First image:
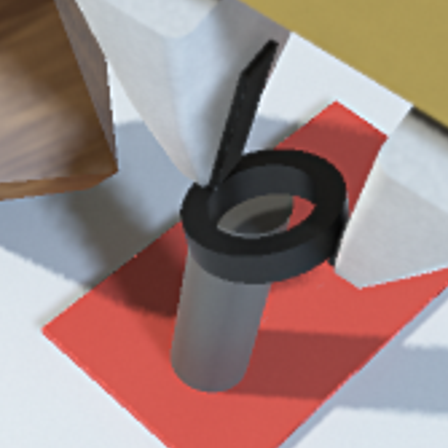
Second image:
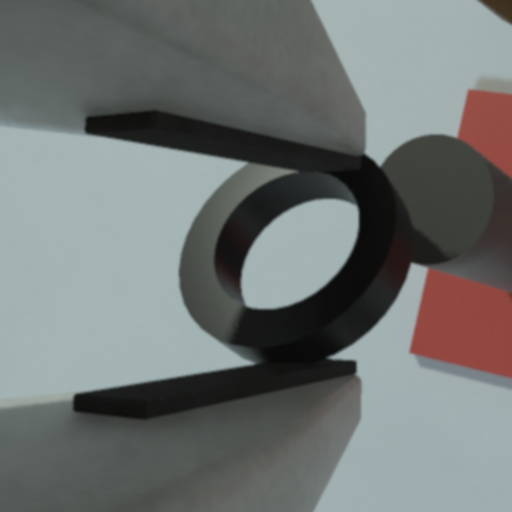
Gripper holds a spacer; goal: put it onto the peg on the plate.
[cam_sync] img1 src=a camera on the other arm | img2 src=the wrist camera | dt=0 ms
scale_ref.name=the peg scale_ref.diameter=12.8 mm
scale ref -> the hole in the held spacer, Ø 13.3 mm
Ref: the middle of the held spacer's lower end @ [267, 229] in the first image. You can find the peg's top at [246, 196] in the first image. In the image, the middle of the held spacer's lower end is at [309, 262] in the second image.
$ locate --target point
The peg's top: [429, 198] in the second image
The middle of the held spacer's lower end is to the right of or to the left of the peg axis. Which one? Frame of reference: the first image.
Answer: Right

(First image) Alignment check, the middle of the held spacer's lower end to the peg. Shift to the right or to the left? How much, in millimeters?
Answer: Left, 3.6 mm

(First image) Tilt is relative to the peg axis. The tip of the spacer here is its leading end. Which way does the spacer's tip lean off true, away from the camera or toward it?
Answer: Toward

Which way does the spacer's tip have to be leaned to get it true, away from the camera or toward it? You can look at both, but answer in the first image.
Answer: Away

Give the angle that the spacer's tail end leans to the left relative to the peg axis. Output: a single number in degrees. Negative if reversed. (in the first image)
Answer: 19

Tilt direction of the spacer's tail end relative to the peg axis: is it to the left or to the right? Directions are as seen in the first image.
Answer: Left

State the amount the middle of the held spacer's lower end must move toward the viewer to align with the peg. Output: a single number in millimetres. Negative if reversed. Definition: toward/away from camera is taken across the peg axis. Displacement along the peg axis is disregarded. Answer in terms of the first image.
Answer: -10.3

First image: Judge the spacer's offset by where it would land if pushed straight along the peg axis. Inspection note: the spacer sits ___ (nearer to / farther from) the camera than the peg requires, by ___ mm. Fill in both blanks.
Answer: Nearer to, 10.3 mm

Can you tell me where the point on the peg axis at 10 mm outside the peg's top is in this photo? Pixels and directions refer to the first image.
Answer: [258, 145]

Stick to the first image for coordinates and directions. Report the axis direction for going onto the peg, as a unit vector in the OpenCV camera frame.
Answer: [-0.04, 0.56, 0.83]

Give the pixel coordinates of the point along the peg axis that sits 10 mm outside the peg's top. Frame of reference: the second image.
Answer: [386, 175]

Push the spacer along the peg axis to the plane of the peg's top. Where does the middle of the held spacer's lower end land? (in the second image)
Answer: [345, 270]

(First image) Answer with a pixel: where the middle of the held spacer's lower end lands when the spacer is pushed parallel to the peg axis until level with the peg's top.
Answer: [258, 262]
